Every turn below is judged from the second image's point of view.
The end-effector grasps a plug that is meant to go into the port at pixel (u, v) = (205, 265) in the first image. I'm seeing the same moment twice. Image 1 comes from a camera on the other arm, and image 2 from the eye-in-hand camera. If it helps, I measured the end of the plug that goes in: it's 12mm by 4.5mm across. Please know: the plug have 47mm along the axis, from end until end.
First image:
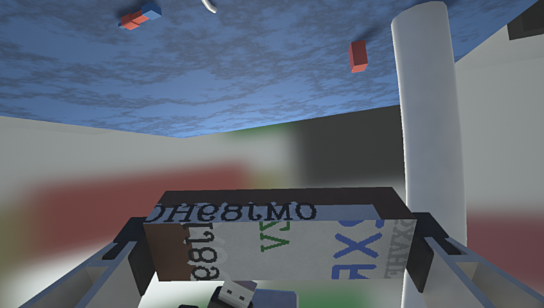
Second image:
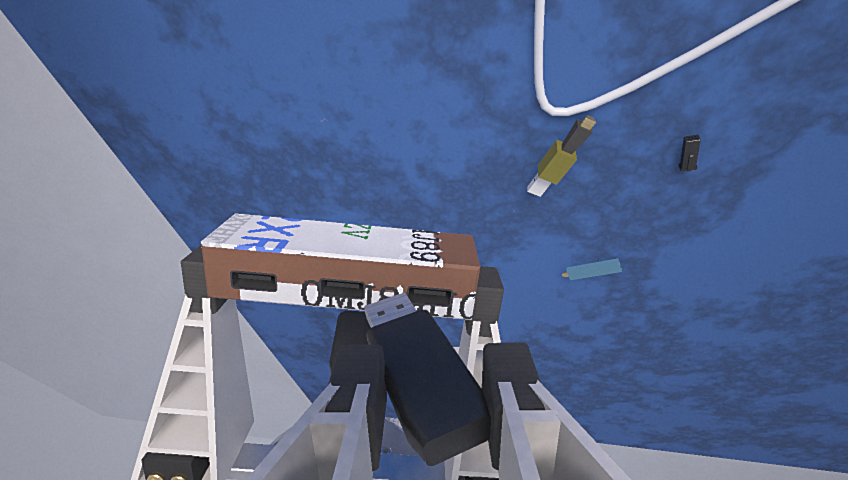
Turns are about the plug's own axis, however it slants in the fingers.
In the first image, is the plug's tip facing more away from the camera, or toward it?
toward
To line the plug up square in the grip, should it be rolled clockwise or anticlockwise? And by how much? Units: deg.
clockwise, 7°
